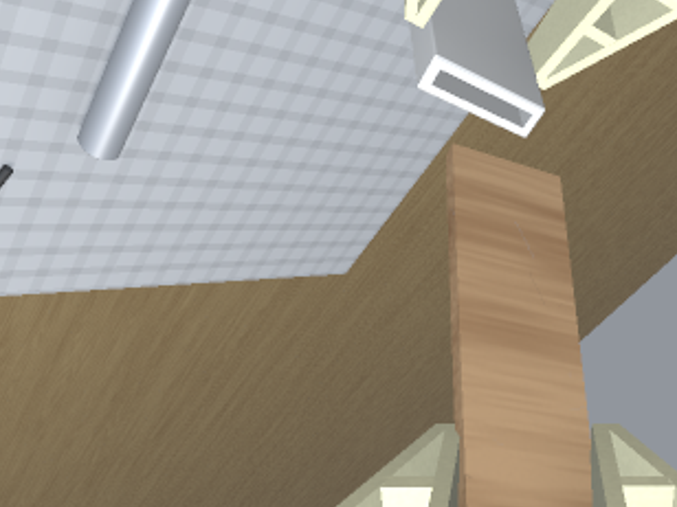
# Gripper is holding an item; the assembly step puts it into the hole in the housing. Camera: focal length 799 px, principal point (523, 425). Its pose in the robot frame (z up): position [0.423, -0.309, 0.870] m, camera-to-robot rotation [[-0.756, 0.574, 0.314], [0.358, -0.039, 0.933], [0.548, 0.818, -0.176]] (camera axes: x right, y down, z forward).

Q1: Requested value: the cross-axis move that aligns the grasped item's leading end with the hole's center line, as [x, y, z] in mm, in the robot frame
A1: [2.4, 2.1, 0.7]

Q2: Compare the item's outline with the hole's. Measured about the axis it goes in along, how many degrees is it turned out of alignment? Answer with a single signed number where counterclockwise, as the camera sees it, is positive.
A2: +7.6 degrees

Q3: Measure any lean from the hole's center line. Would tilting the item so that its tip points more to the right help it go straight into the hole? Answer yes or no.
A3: no

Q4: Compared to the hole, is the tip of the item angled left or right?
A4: Right.

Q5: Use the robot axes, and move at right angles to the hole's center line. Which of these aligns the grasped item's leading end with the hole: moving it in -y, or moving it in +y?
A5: +y

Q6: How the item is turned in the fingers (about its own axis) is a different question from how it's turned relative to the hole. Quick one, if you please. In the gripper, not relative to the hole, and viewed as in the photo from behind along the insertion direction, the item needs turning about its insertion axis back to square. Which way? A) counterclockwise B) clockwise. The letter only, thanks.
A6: A

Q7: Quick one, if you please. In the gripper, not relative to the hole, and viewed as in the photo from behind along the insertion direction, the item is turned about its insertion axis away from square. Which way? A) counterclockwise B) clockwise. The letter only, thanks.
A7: B

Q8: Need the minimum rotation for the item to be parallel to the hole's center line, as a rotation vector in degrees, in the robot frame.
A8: [3, -7, -5]

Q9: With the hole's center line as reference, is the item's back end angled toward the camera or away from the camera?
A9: Away

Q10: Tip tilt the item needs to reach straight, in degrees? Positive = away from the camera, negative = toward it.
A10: +6.8°

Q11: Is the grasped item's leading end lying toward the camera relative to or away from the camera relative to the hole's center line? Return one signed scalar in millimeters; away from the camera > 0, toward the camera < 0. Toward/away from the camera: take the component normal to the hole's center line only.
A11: -3

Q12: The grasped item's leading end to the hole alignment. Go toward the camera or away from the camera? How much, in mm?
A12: Away, 3 mm
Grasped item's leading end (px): (504, 165)
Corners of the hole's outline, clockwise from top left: (440, 69), (532, 114), (523, 128), (431, 84)
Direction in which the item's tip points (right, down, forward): [-0.07, -0.90, 0.44]
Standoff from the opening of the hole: 23 mm
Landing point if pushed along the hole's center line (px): (486, 83)
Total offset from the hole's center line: 3 mm
